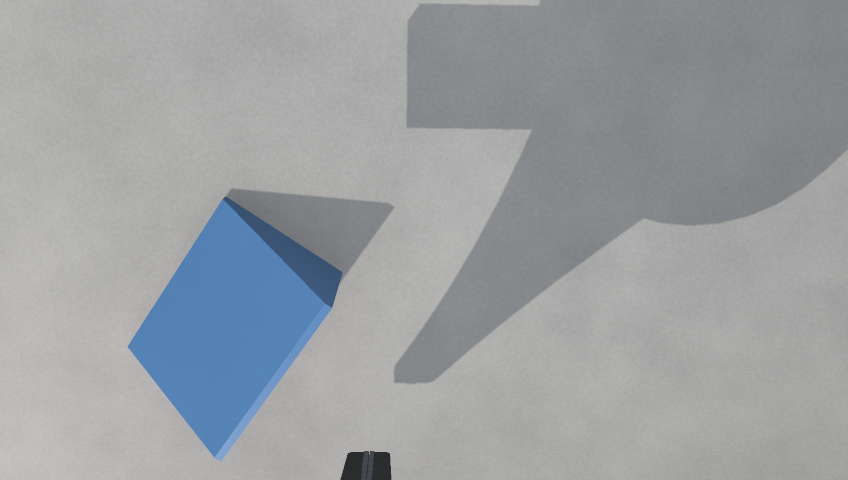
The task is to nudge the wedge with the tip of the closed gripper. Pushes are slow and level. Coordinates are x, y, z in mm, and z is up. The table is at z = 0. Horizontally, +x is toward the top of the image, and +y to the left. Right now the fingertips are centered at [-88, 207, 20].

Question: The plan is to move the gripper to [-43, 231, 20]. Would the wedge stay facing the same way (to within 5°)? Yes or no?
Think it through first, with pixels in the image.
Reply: The push goes from [369, 457] to [267, 300].
In the image, it goes mostly up.
The center of mass is at [243, 330]. Projected to the push's height, it's at [233, 347].
The push's line passes right of the center of mass.
Pushing up, right of the center of mass, turns it counterclockwise.
Answer: No

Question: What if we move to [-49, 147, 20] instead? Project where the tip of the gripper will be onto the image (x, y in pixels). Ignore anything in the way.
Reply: [602, 322]
